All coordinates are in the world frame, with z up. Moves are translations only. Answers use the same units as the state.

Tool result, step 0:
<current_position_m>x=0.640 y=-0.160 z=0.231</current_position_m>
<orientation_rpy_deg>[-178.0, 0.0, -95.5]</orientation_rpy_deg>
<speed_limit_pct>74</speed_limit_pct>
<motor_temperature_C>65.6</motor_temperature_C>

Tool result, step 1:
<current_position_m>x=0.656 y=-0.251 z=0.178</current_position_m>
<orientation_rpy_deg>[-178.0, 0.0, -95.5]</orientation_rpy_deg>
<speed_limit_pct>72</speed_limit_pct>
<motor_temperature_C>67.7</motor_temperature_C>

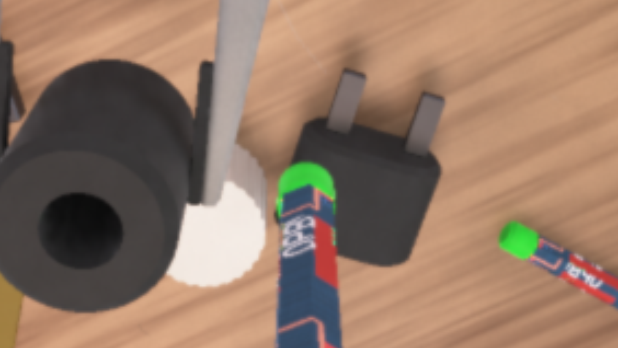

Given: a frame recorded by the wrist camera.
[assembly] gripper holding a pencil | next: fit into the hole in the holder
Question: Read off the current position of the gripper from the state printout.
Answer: x=0.656 y=-0.251 z=0.178
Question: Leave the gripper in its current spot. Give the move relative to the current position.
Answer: x=0.000 y=0.000 z=0.000
